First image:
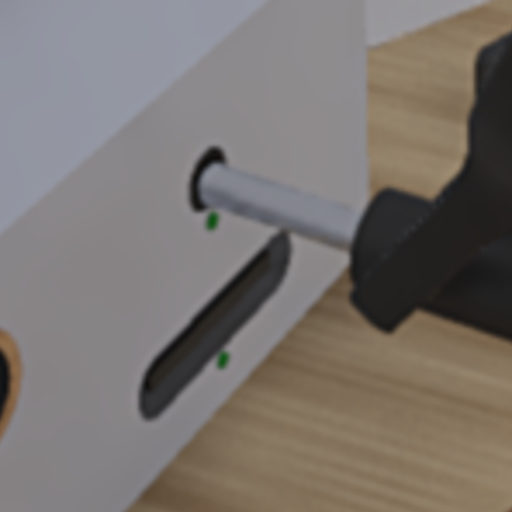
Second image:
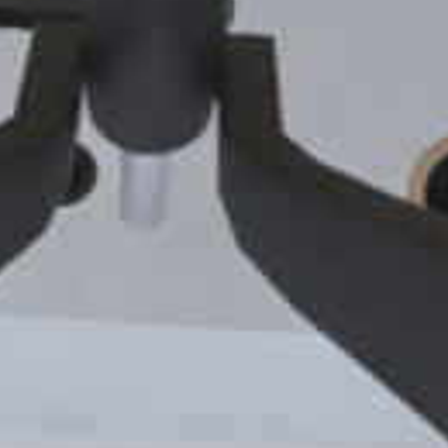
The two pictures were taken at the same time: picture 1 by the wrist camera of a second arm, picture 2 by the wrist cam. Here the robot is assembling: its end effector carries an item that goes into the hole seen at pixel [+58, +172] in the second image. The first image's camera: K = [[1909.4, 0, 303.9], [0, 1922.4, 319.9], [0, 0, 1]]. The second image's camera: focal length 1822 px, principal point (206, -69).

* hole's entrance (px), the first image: (207, 179)
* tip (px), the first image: (207, 182)
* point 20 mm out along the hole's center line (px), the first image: (383, 238)
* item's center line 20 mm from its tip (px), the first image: (395, 245)
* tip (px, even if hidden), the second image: (142, 213)
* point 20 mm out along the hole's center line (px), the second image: (57, 46)
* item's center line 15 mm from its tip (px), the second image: (148, 120)
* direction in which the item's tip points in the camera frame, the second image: [-0.06, 0.60, 0.80]
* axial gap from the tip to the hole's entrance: 5.4 mm
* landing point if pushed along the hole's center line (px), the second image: (140, 243)
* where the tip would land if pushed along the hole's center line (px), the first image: (159, 166)

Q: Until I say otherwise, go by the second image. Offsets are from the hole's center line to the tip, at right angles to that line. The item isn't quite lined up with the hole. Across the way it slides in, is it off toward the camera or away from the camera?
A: toward
